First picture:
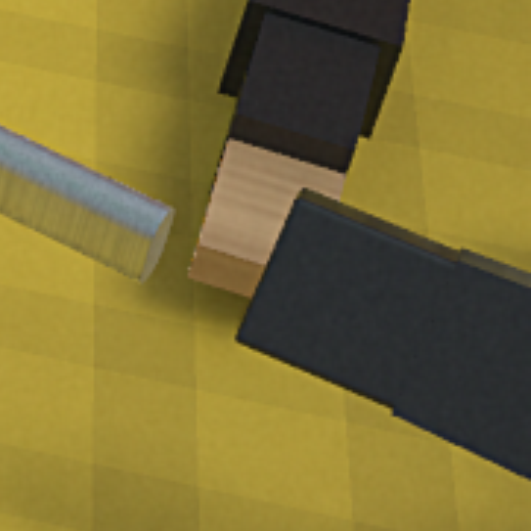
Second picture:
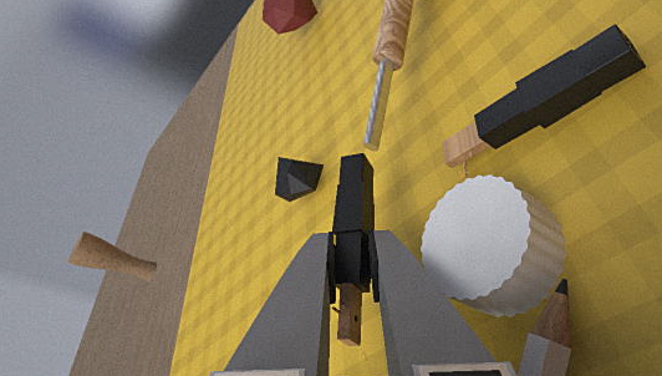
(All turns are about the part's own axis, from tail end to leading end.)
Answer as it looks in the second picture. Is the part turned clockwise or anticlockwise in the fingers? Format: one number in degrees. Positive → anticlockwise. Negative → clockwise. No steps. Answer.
20

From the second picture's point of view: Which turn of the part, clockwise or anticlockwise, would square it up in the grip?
clockwise

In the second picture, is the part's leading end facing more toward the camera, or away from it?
away

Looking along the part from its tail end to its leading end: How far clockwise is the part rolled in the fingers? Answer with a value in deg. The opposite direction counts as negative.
-20
